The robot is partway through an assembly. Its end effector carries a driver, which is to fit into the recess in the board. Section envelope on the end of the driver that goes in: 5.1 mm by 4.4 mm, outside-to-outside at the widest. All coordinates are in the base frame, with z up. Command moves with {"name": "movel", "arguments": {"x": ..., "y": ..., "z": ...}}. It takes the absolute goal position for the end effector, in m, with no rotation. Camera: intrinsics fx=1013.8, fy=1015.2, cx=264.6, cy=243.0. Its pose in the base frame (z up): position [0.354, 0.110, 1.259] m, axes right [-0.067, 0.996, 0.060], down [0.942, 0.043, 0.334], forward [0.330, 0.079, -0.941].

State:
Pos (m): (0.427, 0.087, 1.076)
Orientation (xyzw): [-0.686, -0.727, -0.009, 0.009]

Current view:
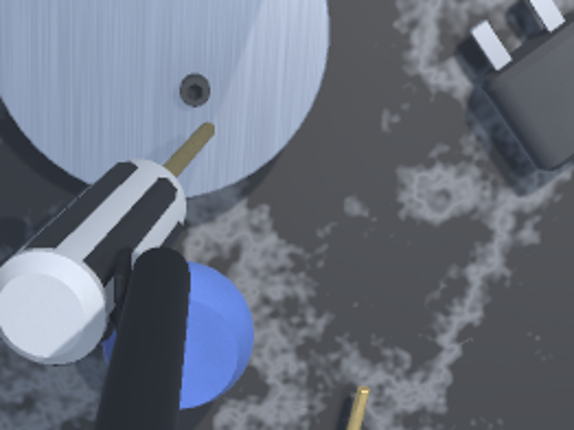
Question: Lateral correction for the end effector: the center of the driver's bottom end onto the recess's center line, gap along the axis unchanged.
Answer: {"name": "movel", "arguments": {"x": 0.419, "y": 0.082, "z": 1.076}}
